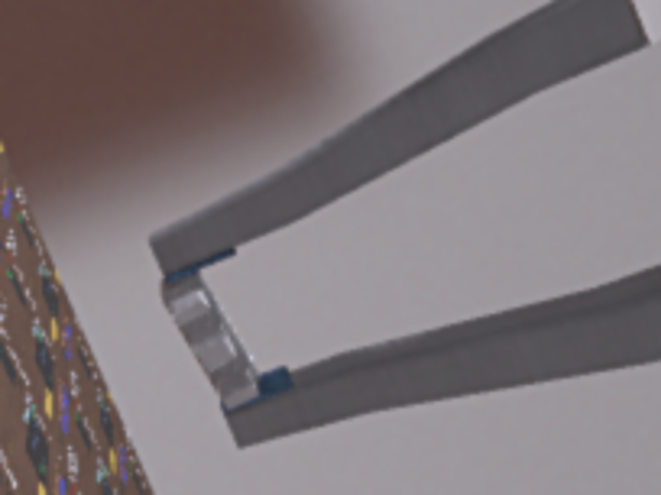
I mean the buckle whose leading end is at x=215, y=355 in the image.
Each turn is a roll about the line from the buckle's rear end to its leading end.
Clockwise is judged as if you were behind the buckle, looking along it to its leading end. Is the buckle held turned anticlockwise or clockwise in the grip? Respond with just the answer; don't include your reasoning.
clockwise
